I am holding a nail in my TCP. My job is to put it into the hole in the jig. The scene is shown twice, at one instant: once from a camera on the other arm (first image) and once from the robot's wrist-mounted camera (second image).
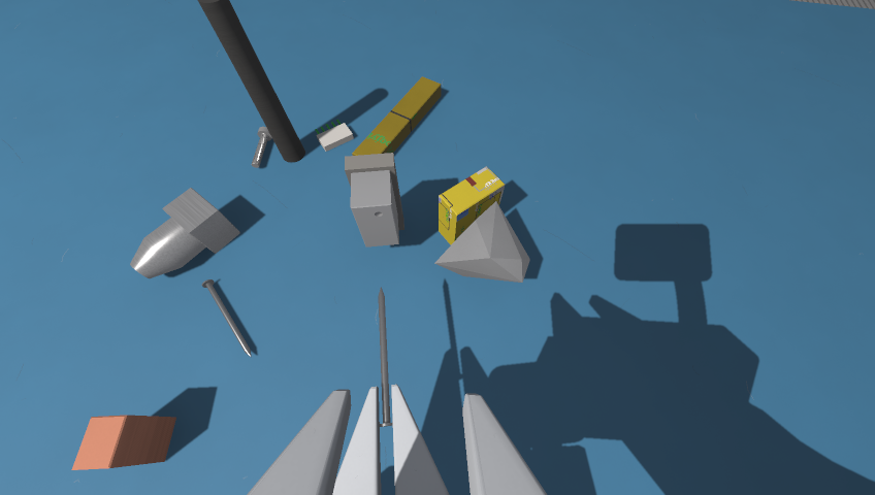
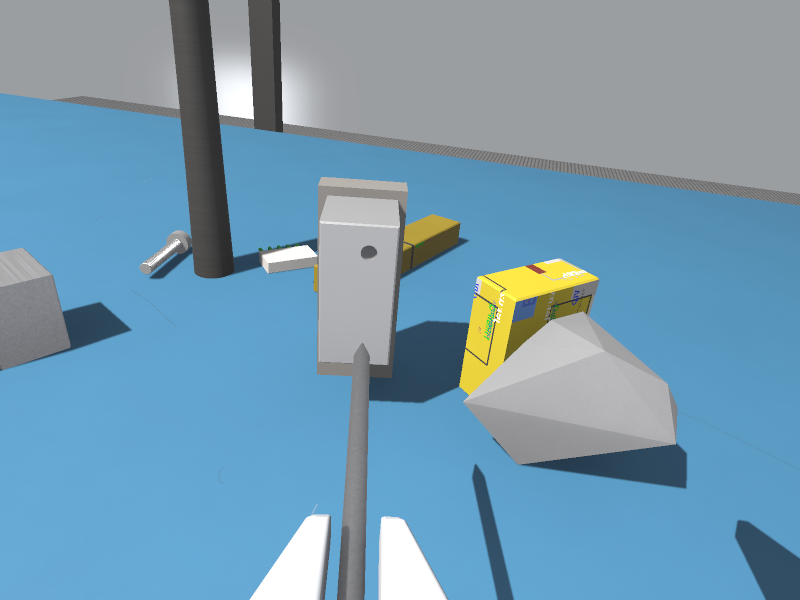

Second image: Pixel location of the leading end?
(362, 343)

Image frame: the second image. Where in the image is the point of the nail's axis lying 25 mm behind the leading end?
(358, 424)

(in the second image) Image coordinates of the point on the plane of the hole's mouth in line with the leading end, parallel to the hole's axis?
(367, 260)

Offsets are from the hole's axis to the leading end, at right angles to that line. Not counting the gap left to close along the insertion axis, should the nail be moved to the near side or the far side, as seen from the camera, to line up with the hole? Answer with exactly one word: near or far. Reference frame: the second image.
near

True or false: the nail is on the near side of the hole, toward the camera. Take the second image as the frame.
False

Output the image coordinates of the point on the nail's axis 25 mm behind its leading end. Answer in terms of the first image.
(383, 336)

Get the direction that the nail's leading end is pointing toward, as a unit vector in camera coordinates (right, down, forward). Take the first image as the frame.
[-0.11, -0.88, 0.46]

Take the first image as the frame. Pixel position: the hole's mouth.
(378, 214)

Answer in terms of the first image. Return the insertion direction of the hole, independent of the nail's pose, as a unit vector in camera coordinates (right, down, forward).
[-0.10, -0.88, 0.45]

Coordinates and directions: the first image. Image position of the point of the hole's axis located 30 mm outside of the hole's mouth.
(380, 262)

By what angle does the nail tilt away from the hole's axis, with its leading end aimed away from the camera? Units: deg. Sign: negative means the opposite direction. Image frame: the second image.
0

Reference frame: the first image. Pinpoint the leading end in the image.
(381, 287)

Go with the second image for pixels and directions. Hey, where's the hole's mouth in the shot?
(369, 253)

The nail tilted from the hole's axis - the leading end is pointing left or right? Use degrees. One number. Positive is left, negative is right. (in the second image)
1

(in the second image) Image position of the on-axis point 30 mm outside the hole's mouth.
(365, 305)

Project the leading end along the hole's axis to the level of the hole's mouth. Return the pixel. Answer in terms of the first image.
(378, 216)

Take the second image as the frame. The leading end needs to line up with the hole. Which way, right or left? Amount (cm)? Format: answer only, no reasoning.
0.0 cm

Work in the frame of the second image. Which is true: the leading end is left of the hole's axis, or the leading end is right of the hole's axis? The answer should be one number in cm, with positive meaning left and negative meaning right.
0.0

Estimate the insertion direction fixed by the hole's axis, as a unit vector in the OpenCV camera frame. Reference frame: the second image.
[-0.03, -0.47, 0.88]
